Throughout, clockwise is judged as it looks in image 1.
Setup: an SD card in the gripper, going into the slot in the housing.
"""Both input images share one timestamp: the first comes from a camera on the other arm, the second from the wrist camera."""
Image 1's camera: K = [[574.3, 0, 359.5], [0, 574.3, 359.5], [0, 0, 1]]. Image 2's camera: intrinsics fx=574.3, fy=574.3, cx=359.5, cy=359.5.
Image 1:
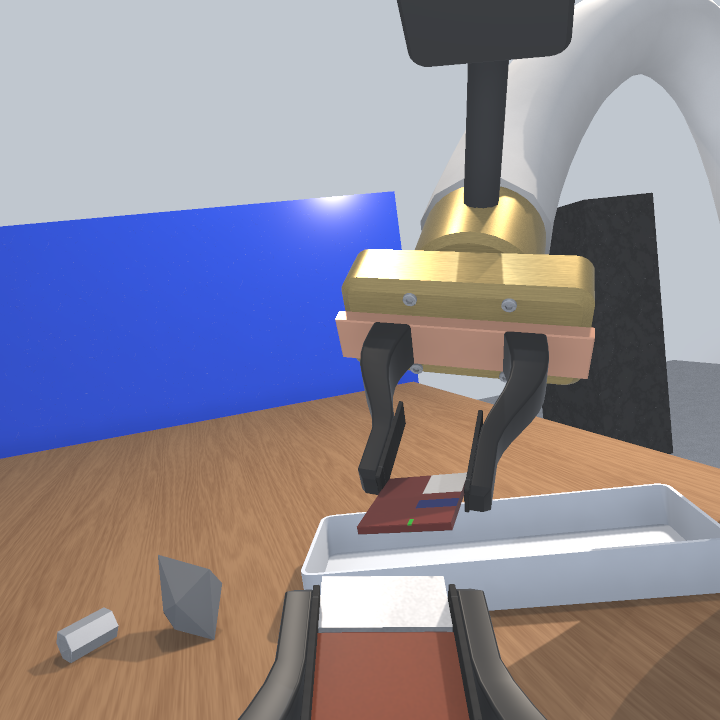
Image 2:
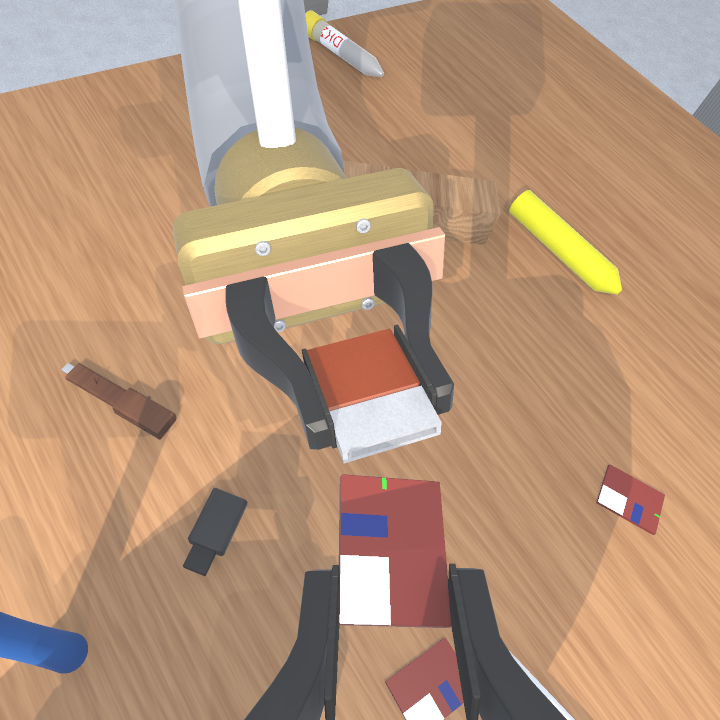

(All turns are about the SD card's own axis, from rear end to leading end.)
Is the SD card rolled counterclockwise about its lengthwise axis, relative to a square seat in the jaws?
yes

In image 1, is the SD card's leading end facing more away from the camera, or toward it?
toward

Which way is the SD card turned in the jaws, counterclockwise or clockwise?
counterclockwise
